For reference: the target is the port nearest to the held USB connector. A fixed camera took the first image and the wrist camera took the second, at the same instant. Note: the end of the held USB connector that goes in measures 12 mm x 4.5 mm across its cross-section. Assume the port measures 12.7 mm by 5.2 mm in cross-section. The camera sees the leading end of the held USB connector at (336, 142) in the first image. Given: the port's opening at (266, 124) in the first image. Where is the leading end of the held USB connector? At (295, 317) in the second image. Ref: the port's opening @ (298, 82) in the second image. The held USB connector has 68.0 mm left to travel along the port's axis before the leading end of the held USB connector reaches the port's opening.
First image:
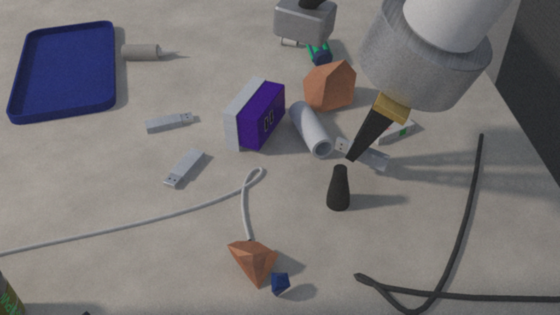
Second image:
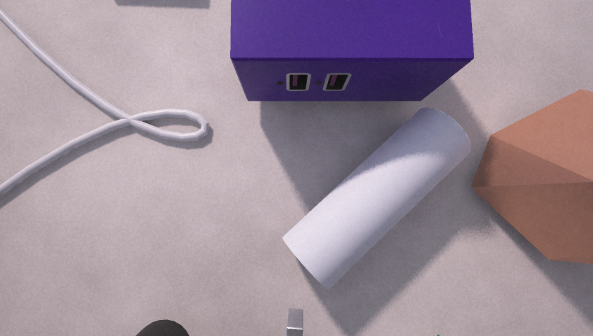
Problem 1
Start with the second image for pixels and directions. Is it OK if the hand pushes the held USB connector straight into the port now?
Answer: Not yet. Tilt the held USB connector's back end 5° right and 7° to the near side, pivoting on its tip. Move the held USB connector 1 mm right and 1 mm to the near side. Then push it straight in.
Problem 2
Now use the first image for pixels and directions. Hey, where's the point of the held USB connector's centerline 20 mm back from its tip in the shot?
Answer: (357, 151)
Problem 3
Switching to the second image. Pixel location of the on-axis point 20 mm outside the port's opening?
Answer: (298, 148)
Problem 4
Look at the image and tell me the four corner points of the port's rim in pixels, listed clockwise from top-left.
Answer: (289, 74), (307, 74), (305, 89), (289, 89)
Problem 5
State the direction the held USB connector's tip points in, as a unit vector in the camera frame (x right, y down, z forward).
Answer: [0.07, -1.00, -0.02]
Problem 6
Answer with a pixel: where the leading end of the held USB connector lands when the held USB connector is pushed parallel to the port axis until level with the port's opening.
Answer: (293, 83)
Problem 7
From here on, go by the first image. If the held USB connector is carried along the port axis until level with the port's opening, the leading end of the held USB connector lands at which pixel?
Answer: (265, 125)
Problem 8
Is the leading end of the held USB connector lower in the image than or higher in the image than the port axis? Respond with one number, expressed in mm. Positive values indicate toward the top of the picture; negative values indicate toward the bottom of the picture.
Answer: -1
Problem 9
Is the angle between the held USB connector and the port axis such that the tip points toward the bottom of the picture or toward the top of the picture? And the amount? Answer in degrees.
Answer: 9° up
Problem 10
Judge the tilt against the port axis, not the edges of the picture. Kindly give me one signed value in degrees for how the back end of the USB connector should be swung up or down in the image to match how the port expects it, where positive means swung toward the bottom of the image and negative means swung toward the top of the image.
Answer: -9°
